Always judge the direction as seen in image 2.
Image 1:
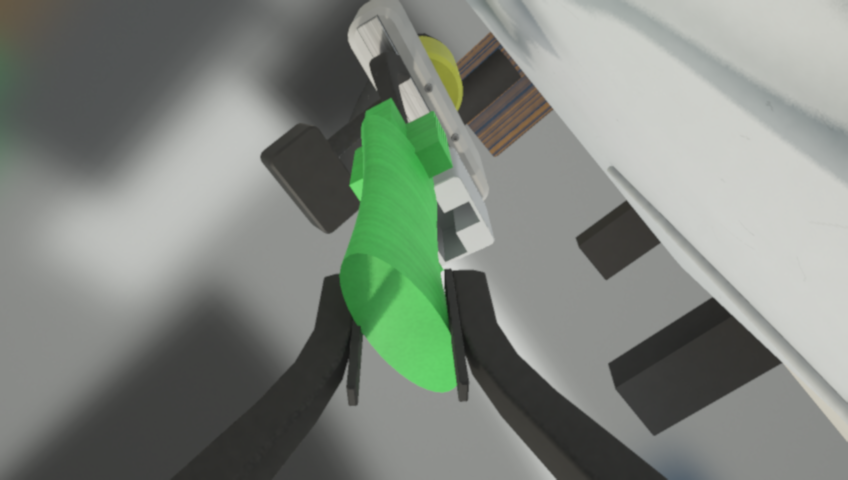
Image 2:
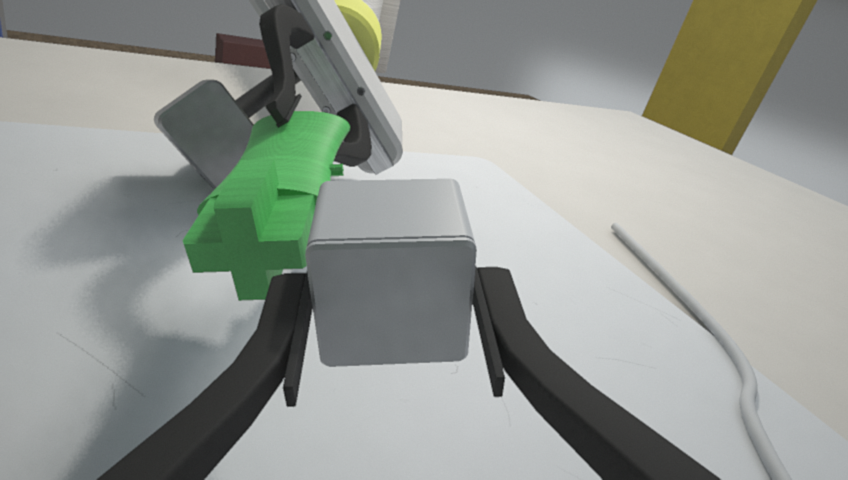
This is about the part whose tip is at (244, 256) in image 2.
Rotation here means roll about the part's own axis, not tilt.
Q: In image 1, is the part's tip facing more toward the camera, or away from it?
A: away

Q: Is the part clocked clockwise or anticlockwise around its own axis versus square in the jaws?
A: clockwise

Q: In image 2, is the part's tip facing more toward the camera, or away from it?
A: toward

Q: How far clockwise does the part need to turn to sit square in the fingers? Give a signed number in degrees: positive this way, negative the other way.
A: -26.8
